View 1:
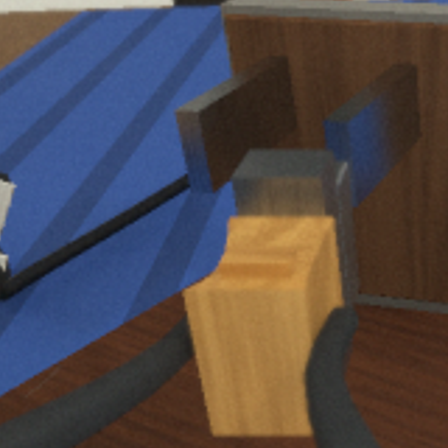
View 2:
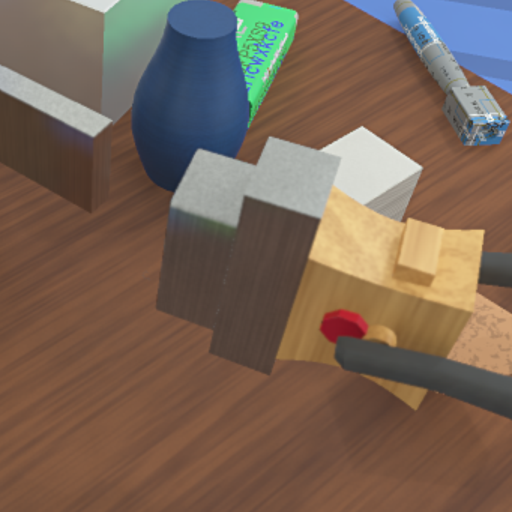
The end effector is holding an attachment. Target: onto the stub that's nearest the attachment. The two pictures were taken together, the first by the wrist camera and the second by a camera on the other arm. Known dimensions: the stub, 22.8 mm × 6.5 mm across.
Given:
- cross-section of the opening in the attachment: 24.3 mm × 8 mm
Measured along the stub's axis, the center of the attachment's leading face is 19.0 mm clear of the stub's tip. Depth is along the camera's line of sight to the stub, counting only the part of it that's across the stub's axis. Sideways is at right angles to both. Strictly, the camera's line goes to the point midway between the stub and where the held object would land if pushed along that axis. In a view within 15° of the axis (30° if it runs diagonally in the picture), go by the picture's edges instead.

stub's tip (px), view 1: (340, 164)
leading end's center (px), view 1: (316, 227)
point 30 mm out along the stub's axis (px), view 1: (286, 216)
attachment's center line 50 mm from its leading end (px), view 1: (263, 349)
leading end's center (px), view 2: (176, 231)
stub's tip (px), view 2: (101, 168)
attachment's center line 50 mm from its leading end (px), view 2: (419, 313)
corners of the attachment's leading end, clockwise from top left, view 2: (199, 145), (181, 255), (154, 311), (169, 202)
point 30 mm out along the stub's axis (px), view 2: (223, 233)
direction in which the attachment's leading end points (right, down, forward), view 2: [-0.91, -0.30, 0.29]
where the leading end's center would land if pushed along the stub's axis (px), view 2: (103, 192)
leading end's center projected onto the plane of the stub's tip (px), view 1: (347, 194)
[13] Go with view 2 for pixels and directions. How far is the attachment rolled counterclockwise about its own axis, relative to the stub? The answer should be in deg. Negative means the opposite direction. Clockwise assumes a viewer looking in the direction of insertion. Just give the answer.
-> -1
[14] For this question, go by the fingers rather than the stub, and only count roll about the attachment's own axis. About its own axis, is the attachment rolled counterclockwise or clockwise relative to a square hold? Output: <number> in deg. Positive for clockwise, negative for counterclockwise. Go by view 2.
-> 0
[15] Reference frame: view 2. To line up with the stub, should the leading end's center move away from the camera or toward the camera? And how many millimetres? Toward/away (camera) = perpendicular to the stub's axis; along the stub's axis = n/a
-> toward, 6.9 mm
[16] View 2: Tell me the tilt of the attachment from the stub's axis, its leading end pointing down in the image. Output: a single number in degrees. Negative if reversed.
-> 10
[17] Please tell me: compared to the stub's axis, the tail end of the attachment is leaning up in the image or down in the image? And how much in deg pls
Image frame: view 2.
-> up, 10 degrees
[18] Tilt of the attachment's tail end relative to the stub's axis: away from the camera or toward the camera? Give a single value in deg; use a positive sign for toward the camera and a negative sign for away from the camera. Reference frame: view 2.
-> -9
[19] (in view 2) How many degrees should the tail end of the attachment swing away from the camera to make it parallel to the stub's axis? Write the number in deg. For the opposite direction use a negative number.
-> -9
